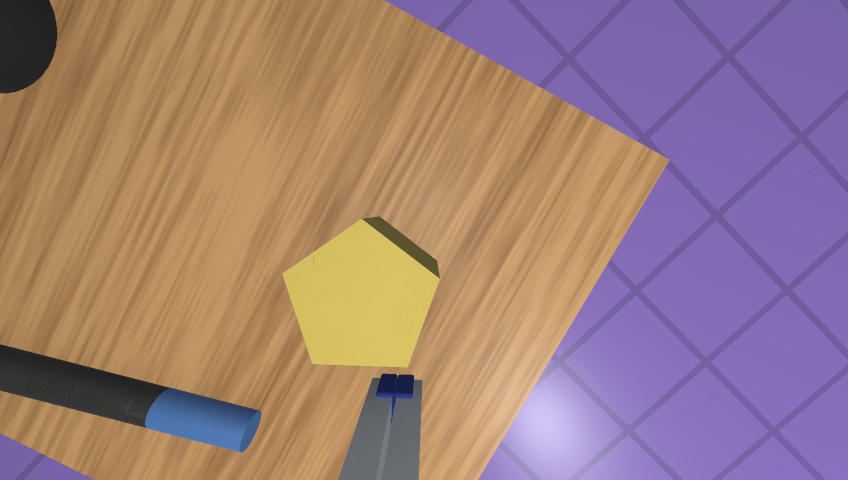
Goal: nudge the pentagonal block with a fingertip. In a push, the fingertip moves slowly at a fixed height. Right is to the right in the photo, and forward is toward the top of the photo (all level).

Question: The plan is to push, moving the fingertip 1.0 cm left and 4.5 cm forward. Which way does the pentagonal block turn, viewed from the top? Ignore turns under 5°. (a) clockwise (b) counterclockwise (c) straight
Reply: c
